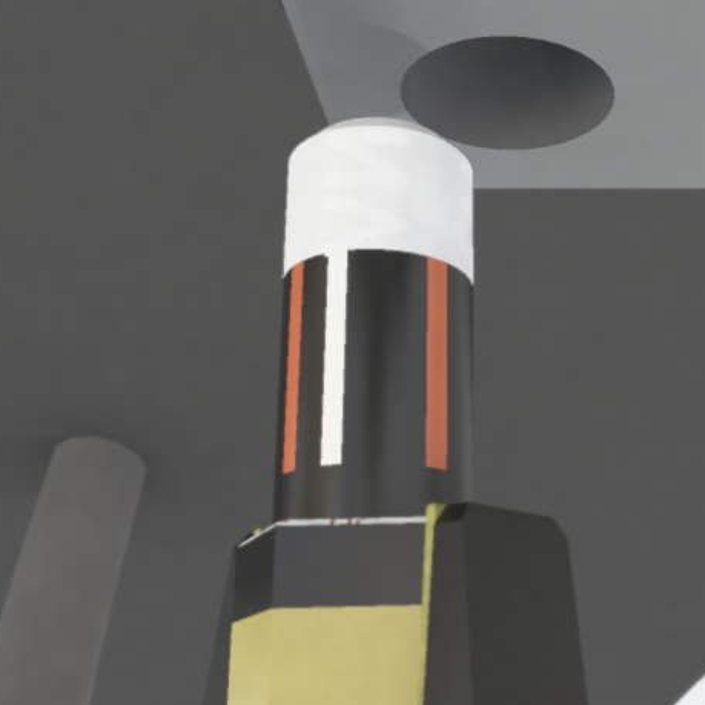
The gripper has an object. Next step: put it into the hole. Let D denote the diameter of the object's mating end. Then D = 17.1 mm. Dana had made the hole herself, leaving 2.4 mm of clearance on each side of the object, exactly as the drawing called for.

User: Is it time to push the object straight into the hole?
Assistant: No. Shift the object 12.1 mm to the right and 5.1 mm away from the viewer. Then push it straight in.
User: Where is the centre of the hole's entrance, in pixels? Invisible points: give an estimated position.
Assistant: (507, 98)
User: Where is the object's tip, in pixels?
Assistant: (382, 153)
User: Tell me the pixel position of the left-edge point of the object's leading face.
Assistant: (312, 151)
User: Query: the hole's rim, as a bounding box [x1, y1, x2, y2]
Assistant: [400, 36, 614, 149]
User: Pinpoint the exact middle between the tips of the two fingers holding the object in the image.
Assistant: (391, 525)
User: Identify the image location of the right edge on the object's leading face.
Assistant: (451, 156)
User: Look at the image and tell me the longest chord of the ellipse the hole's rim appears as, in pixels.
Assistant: 214
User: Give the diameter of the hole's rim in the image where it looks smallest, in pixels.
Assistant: 113
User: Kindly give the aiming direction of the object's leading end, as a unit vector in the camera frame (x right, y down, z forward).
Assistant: [-0.02, -0.96, 0.27]
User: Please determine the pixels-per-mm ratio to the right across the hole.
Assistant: 9.8
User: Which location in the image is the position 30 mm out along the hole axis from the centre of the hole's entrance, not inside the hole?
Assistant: (504, 379)
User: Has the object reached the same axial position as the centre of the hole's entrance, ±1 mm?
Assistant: No
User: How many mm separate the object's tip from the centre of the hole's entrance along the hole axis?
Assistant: 9.6 mm
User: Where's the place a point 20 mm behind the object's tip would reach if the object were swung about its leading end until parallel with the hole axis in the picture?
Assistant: (373, 355)
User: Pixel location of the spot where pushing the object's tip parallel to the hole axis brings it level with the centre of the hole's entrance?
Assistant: (386, 63)
